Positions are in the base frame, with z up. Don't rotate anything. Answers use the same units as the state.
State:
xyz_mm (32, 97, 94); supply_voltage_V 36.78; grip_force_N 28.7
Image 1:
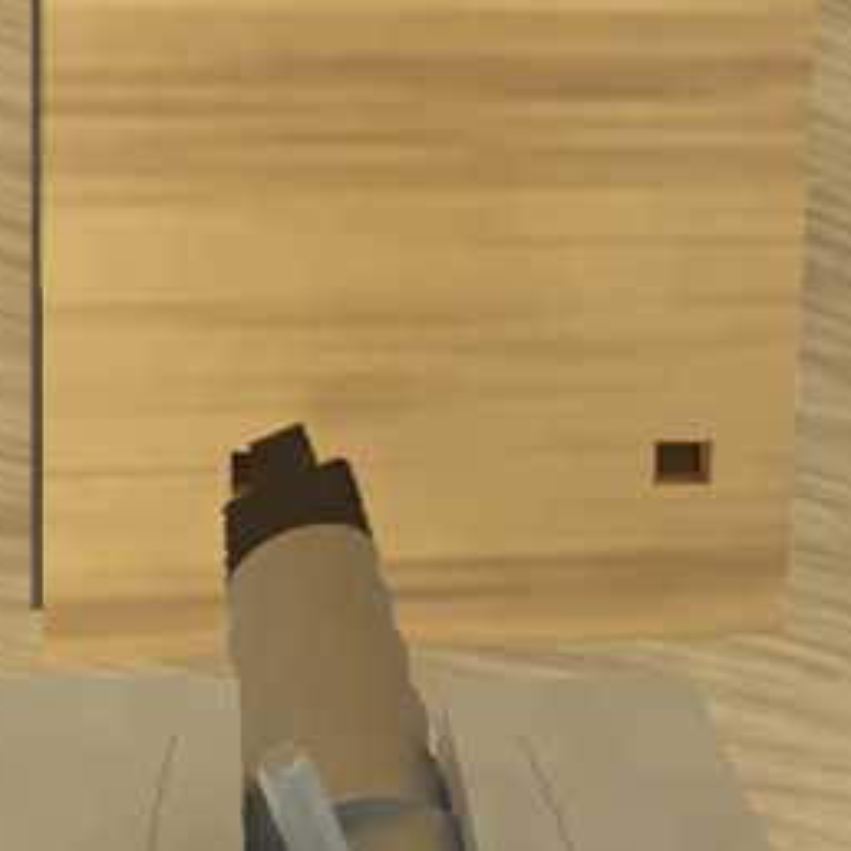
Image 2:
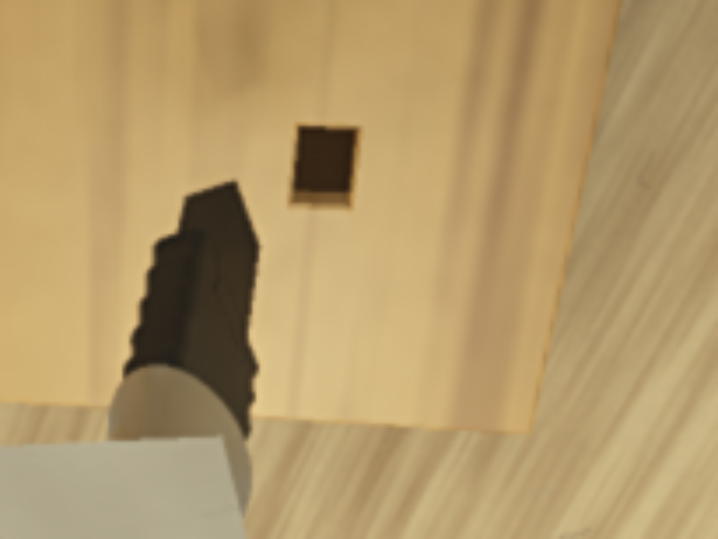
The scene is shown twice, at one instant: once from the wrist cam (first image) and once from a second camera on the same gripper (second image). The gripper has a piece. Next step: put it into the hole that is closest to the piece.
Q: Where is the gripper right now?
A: (32, 97, 94)
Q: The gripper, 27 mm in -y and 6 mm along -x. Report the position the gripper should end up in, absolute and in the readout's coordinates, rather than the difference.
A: (26, 70, 94)
